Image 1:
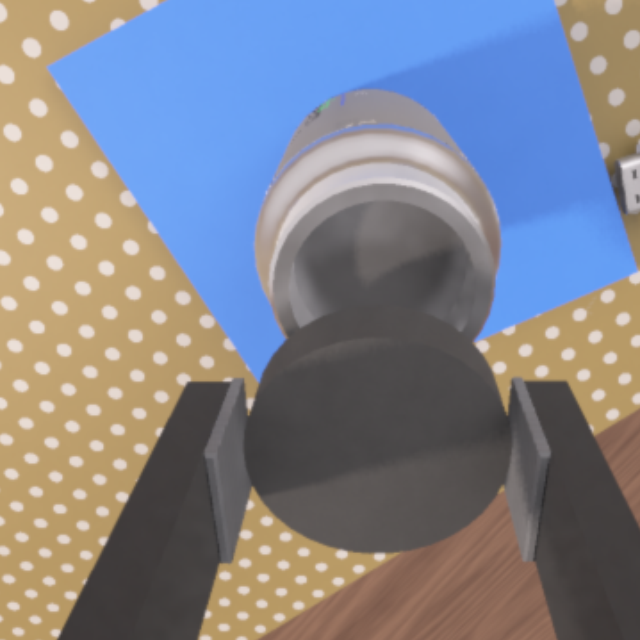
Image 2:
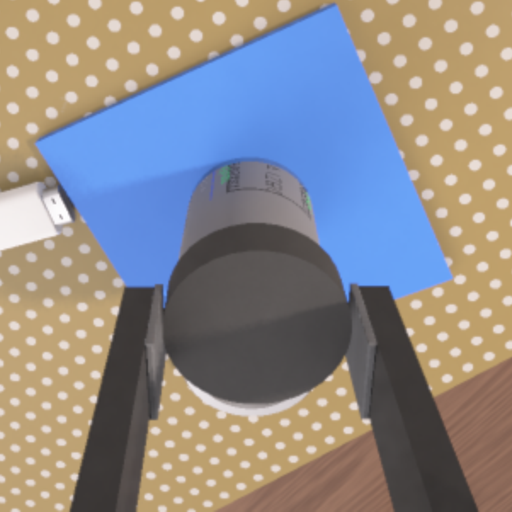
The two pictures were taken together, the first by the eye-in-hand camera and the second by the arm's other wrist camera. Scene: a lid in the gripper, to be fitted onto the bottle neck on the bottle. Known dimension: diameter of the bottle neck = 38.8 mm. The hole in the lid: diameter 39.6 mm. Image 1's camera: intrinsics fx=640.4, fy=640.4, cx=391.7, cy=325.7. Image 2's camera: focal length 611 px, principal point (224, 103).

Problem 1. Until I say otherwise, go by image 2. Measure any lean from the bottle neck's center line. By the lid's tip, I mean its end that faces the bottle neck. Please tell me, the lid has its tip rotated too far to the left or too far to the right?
Too far to the left.
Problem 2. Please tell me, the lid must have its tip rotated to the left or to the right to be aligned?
To the right.
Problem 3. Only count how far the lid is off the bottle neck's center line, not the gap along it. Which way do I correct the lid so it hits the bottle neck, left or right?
left
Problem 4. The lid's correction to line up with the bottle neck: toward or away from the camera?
Away
